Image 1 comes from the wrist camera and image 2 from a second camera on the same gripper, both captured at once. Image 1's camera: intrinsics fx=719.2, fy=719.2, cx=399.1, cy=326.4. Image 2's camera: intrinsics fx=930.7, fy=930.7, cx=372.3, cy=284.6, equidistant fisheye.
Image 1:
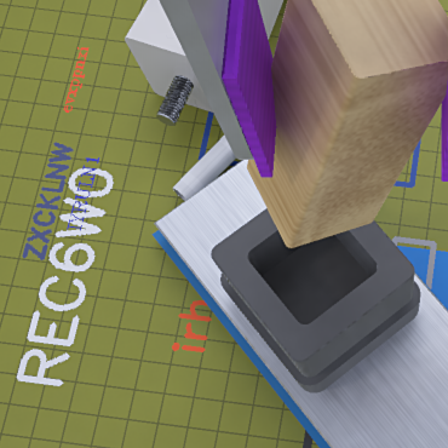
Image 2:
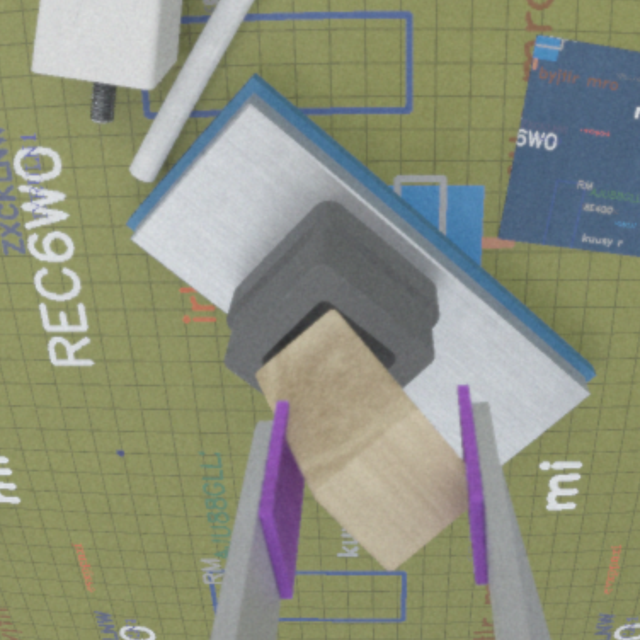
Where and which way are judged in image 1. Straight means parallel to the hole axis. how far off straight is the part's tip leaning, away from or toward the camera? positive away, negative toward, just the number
-3°
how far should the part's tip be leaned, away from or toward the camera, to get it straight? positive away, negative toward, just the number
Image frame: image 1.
+3°
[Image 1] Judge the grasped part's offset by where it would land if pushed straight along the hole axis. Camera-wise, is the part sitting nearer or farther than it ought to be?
farther
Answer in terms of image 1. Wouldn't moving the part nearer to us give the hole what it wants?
Yes
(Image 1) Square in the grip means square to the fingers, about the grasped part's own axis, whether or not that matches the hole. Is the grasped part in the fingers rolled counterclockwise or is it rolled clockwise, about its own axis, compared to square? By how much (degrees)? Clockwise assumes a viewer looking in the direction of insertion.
30 degrees counterclockwise
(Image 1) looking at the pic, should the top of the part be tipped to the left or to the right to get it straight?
left
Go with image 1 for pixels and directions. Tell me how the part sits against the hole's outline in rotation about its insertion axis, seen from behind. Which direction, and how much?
Clockwise, 12 degrees
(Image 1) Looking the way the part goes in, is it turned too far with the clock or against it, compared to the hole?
With it
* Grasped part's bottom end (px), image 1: (311, 193)
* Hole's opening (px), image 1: (312, 261)
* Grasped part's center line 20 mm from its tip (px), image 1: (335, 134)
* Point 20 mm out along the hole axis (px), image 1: (301, 228)
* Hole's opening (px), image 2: (328, 360)
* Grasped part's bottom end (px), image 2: (324, 376)
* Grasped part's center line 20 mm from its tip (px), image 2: (351, 416)
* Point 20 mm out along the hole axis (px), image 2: (323, 413)
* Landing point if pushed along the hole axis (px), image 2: (329, 328)
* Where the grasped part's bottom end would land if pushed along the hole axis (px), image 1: (319, 228)
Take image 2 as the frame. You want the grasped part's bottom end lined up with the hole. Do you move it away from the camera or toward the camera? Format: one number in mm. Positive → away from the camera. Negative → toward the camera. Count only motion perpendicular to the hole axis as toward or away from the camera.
8.2
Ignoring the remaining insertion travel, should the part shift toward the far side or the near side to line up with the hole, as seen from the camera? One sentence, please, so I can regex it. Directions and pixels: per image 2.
It should shift toward the far side.
